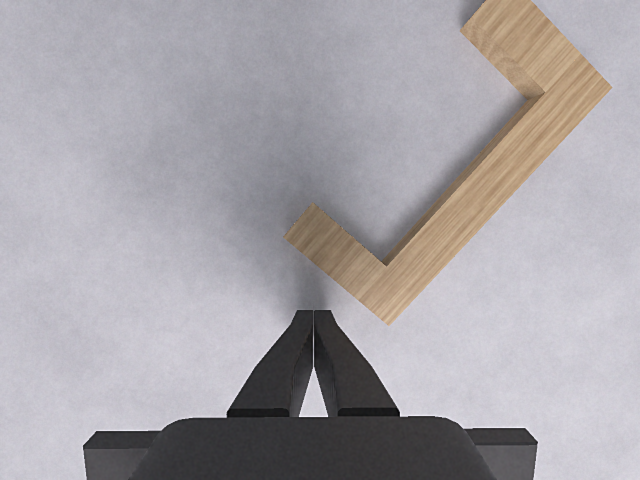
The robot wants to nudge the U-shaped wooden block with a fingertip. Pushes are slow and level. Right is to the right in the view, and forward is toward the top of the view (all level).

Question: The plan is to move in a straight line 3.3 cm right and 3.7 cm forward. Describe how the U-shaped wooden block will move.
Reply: It slides along with almost no turn.
